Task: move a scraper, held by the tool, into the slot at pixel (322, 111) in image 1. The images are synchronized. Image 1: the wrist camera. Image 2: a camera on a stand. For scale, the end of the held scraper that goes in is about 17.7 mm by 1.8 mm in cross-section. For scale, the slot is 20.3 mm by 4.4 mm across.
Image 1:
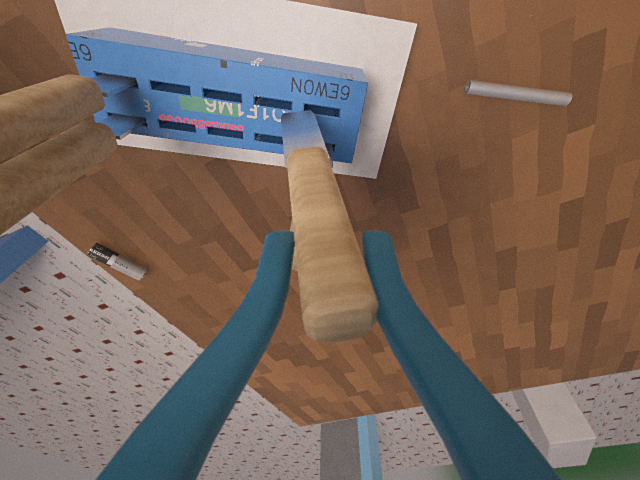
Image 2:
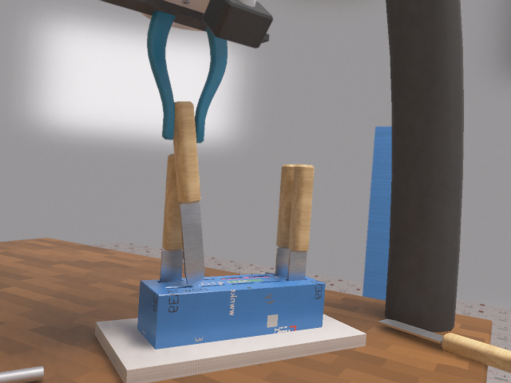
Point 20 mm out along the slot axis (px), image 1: (321, 122)
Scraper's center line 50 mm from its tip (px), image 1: (304, 150)
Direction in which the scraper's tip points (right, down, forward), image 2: [0.06, 0.99, 0.11]
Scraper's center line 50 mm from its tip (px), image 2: (190, 218)
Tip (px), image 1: (296, 112)

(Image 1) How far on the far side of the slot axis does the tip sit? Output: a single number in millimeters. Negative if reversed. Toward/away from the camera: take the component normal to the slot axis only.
3.0

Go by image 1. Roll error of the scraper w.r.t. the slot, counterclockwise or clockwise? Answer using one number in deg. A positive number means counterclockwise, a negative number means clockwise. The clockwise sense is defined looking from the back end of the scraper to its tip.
11.9

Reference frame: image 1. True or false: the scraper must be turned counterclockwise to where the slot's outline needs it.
False
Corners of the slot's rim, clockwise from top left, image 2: (165, 287), (191, 285), (193, 287), (167, 288)
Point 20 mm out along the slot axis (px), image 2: (181, 261)
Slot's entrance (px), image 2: (179, 287)
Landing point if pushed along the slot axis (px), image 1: (297, 111)
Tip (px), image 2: (195, 282)

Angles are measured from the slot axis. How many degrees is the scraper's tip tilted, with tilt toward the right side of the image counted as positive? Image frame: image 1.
-8.6°

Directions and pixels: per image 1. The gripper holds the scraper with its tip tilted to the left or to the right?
The tip is tilted to the left.

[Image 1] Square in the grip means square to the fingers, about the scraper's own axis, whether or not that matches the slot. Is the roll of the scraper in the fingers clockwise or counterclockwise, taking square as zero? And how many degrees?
Counterclockwise, 3.8°
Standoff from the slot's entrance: 2.7 mm
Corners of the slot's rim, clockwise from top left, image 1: (304, 104), (340, 109), (339, 117), (303, 112)
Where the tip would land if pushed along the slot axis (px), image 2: (195, 285)
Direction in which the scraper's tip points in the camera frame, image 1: [-0.15, -0.65, 0.75]

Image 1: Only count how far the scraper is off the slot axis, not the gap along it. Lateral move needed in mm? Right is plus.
13.5 mm

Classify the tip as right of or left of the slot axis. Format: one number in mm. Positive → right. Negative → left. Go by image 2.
11.9

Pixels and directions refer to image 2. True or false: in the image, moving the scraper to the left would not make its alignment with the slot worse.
True

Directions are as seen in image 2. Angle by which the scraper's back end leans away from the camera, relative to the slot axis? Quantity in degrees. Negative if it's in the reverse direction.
-3.4

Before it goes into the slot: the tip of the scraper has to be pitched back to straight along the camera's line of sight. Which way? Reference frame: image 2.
Toward the lens
